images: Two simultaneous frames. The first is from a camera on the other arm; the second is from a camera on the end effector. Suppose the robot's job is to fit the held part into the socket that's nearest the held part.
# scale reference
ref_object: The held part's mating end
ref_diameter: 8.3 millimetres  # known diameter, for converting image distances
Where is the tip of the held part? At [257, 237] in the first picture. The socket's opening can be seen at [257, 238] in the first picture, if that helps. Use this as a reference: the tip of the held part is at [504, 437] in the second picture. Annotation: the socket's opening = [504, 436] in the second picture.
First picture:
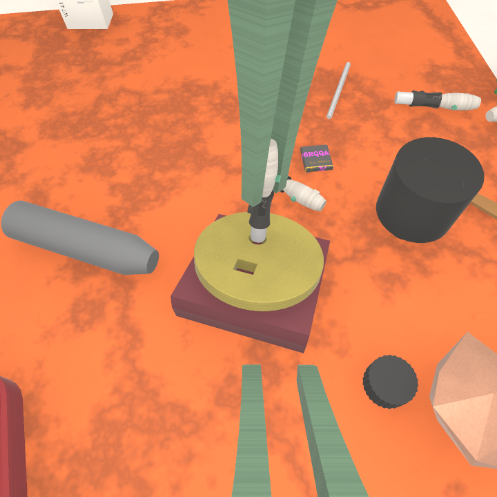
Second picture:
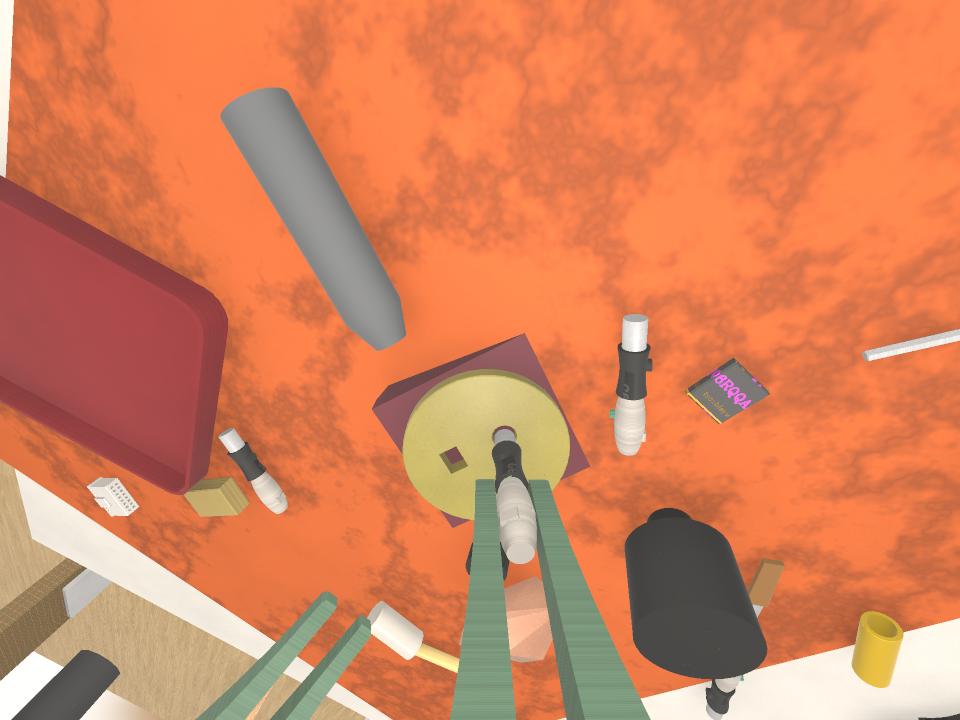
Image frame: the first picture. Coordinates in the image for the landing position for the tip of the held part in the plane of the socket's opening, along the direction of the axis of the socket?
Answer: [257, 238]
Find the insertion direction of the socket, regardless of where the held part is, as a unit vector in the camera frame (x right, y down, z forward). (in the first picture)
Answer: [-0.07, 0.73, 0.68]
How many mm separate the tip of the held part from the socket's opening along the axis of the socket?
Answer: 0.6 mm
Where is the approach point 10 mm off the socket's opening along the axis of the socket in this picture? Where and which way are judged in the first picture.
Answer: [259, 224]
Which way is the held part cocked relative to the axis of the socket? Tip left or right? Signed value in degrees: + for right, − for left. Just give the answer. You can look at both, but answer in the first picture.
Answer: 0
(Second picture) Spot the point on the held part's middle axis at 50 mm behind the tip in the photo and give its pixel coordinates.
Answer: [517, 531]
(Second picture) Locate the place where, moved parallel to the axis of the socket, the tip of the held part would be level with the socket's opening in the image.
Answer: [504, 436]
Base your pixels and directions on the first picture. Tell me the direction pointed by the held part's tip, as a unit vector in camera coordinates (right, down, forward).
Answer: [-0.06, 0.71, 0.71]
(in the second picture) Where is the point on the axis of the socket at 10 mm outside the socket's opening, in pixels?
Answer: [506, 450]
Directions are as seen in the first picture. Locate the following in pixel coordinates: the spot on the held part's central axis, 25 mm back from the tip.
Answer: [261, 201]
